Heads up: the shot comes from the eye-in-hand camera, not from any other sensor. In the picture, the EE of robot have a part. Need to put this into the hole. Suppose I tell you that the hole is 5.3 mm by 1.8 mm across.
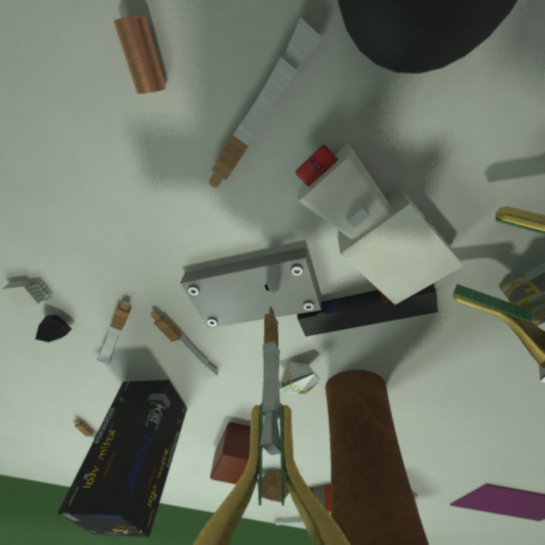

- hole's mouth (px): x=266, y=287
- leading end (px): x=271, y=307
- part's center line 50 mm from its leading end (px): x=271, y=406
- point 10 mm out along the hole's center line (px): x=264, y=301
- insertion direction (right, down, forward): [0.07, -0.61, 0.79]
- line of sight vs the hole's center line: 41°
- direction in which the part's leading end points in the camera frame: [0.00, -0.63, 0.78]
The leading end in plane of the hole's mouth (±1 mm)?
no
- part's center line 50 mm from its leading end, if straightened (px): x=261, y=404
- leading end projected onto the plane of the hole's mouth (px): x=272, y=296
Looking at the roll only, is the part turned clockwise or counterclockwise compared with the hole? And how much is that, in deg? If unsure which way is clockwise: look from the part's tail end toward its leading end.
Hard to tell from this view: probably between 19° clockwise and 16° counterclockwise. I'd look again from closer, or from another side.
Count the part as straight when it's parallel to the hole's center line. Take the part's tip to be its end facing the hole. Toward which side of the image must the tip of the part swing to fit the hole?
Right
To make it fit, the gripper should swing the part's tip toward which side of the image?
Right
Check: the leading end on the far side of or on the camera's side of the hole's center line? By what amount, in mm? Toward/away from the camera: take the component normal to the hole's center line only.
far side, 6 mm
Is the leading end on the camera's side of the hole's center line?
no
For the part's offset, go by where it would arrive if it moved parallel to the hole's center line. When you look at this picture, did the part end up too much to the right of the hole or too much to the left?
right
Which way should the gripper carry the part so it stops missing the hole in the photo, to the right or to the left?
It should carry it to the left.
